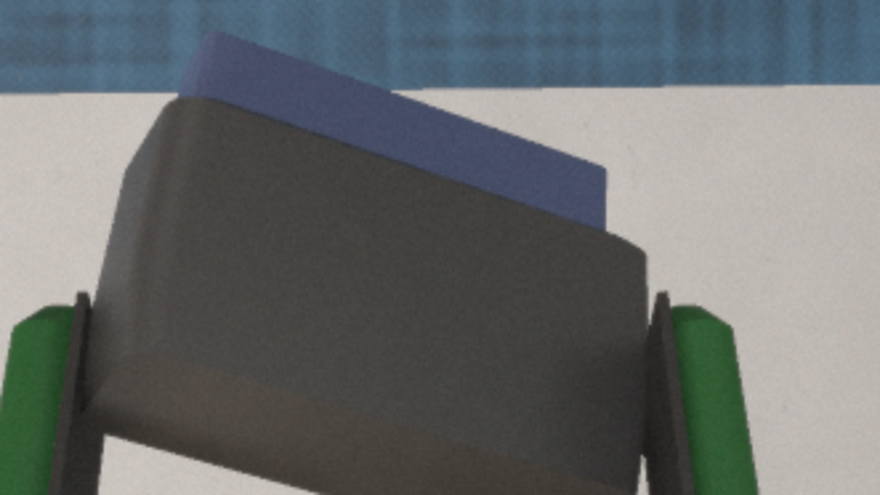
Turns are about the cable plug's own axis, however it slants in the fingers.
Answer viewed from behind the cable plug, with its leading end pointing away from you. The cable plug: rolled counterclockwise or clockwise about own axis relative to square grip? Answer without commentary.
Clockwise

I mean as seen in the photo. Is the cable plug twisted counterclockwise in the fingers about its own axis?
No

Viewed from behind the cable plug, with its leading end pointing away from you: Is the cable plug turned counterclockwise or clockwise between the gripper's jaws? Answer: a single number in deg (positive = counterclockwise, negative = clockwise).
-24
